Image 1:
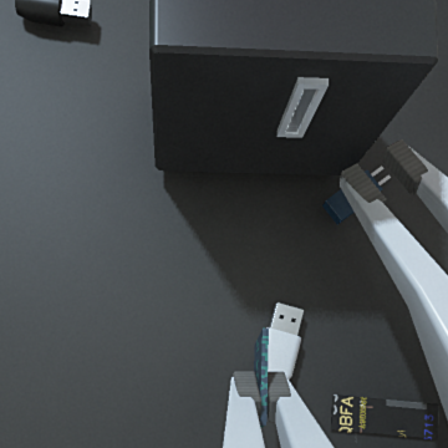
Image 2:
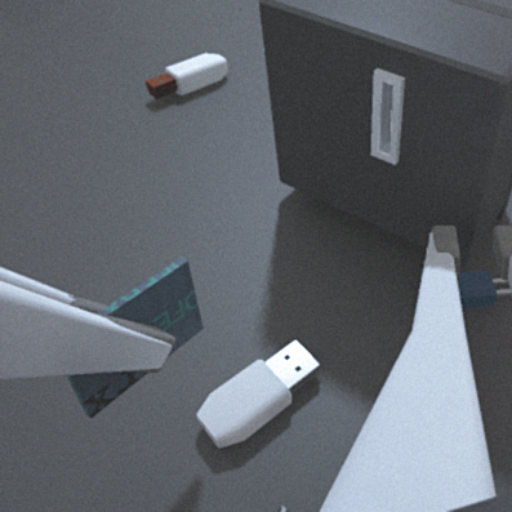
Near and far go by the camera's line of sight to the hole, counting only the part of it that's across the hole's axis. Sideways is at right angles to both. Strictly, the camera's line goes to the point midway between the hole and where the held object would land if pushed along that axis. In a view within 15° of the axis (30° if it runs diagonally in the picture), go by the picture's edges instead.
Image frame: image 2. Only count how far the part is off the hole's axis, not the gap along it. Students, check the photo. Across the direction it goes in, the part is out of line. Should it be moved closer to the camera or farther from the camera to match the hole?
Closer
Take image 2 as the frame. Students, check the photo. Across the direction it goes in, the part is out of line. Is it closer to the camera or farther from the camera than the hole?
Farther
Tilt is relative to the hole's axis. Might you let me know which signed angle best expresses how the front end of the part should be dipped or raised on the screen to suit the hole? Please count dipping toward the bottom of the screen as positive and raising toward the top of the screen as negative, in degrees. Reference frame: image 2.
-6°
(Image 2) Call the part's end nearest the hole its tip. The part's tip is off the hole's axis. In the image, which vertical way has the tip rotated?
Down
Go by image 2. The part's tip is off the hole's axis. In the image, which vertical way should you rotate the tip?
Up
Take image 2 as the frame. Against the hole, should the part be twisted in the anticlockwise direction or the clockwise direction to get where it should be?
clockwise
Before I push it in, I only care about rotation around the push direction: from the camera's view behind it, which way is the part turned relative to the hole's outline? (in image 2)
Counterclockwise
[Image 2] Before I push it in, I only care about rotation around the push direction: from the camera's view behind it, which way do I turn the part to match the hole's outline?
Clockwise
